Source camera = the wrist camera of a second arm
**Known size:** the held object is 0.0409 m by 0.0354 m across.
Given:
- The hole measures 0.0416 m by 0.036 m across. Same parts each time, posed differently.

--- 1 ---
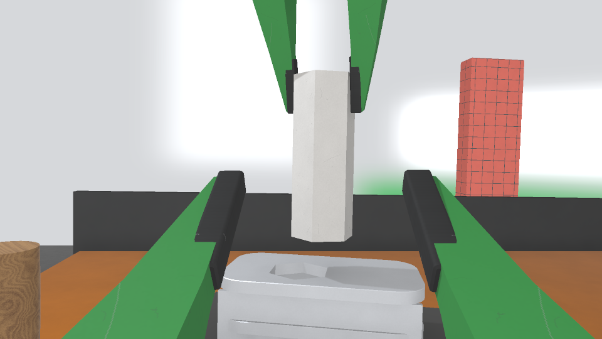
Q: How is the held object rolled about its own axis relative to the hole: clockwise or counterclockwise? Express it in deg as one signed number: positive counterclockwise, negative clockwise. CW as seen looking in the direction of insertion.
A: -12
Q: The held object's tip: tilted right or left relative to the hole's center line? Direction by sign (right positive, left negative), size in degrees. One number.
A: 0
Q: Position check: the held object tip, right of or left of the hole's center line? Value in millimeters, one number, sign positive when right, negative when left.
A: +15
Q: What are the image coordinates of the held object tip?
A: [322, 236]
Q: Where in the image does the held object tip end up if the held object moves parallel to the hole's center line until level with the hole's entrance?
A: [321, 271]
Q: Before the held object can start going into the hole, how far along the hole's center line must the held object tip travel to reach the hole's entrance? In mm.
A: 24 mm

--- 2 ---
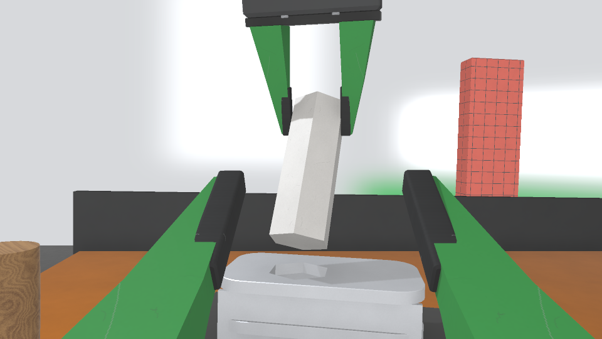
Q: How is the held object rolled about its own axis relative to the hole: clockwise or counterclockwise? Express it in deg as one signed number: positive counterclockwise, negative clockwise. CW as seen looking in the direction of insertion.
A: -3
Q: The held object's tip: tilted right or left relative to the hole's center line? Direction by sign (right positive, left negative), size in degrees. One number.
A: -8
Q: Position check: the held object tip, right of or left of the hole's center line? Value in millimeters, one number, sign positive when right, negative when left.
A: -1
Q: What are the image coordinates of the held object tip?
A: [298, 242]
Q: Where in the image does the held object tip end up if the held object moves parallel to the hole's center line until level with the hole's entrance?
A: [297, 272]
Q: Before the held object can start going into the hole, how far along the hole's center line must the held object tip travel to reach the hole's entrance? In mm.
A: 20 mm

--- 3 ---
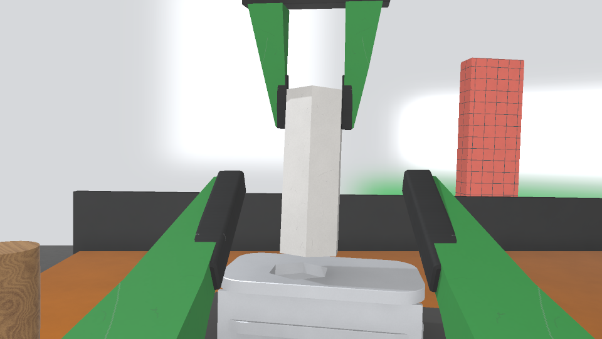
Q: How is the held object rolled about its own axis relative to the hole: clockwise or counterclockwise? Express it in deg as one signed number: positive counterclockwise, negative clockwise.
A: 0
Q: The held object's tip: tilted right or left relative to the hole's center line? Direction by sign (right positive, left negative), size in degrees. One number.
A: -1
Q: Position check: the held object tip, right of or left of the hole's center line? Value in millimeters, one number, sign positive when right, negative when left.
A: +7
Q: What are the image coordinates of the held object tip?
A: [309, 252]
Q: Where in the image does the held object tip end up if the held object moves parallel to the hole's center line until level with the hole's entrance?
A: [309, 273]
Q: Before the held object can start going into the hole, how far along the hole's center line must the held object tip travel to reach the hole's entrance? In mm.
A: 14 mm

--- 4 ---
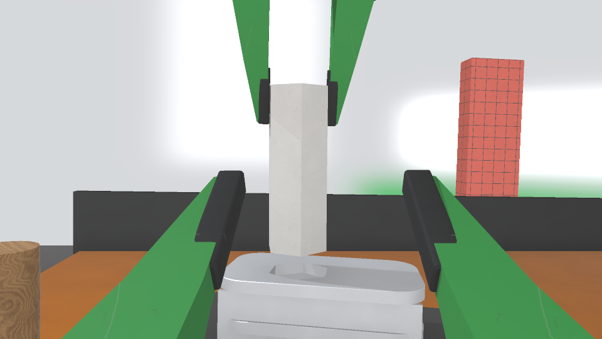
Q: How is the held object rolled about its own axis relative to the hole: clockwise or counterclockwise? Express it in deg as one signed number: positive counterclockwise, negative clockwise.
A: +15
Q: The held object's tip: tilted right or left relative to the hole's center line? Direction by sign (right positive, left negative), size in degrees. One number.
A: +1
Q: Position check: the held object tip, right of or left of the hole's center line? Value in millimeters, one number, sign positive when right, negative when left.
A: -2
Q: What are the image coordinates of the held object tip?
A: [296, 247]
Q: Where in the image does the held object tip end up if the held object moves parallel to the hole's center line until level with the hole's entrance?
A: [296, 271]
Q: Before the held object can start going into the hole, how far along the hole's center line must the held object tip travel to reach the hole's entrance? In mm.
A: 16 mm

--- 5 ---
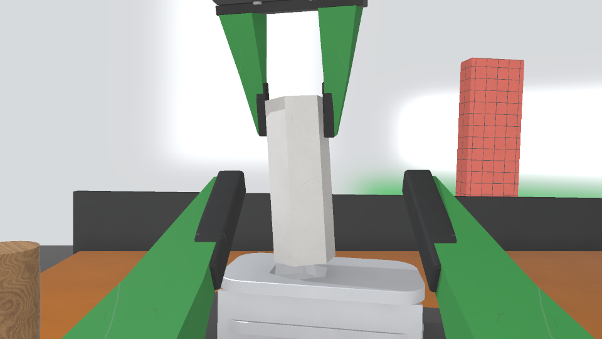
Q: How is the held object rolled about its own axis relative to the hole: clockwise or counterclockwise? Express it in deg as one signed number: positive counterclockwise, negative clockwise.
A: -12
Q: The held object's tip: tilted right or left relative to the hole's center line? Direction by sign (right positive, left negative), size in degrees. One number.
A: +5
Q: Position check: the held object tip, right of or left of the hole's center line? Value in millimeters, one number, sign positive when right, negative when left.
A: +4
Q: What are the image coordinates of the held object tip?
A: [305, 258]
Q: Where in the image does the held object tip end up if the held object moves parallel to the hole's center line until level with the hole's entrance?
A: [304, 271]
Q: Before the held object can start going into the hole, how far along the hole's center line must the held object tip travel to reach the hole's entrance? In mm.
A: 9 mm

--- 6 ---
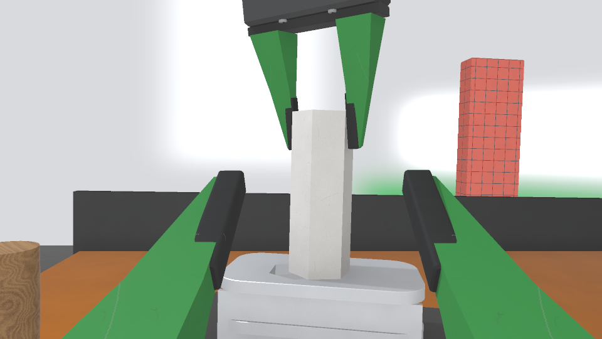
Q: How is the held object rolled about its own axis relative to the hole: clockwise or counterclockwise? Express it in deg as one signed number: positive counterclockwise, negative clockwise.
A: -14
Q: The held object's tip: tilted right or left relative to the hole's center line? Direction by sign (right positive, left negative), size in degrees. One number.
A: 0
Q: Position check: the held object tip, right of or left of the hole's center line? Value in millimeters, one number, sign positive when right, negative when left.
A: +13
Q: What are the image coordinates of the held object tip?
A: [319, 271]
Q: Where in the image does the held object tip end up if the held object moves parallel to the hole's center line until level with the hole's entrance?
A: [319, 271]
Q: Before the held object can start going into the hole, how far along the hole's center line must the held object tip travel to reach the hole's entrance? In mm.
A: 0 mm

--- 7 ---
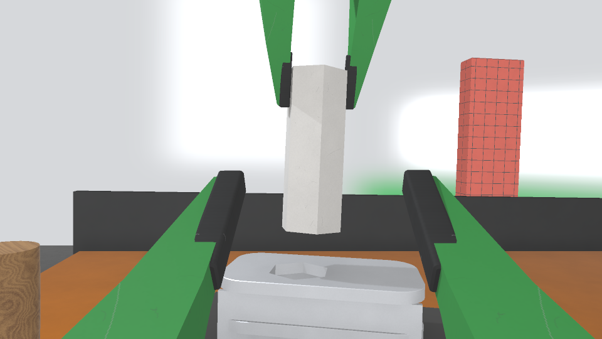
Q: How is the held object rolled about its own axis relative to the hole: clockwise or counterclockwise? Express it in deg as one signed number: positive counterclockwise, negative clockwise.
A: +18
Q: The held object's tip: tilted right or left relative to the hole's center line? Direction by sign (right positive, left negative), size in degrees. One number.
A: -1
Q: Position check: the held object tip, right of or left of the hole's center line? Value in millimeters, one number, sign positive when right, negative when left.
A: +7
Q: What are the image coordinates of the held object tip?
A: [310, 229]
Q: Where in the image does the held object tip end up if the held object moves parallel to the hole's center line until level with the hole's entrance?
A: [309, 270]
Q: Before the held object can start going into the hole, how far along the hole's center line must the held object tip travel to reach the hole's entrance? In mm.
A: 27 mm

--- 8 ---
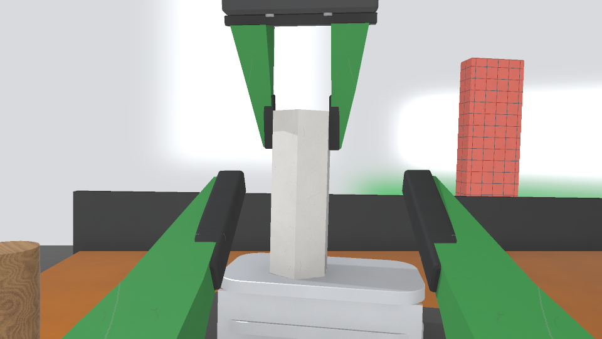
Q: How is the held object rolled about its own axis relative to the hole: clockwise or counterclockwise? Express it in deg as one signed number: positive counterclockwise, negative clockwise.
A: 0
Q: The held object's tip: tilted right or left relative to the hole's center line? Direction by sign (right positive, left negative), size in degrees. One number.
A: 0
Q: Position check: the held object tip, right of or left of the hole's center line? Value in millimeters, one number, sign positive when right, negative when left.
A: 0
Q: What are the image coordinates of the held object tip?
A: [299, 270]
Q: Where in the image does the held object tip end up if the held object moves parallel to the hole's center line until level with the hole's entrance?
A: [299, 270]
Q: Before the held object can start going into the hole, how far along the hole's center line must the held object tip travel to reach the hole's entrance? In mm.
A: 0 mm
